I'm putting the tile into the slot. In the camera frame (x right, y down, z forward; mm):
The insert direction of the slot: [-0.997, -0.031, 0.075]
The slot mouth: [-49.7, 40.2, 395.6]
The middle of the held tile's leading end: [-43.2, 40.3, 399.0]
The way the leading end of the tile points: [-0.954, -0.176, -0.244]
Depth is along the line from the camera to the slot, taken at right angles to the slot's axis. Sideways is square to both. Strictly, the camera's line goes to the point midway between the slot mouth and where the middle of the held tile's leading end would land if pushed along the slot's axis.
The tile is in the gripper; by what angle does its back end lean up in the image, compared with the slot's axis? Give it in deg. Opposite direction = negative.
-6

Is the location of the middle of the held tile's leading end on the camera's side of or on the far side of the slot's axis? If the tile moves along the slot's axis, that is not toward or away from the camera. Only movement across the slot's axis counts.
far side

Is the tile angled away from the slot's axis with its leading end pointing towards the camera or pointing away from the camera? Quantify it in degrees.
towards, 19°

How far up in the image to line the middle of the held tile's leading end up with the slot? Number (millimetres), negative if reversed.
-1
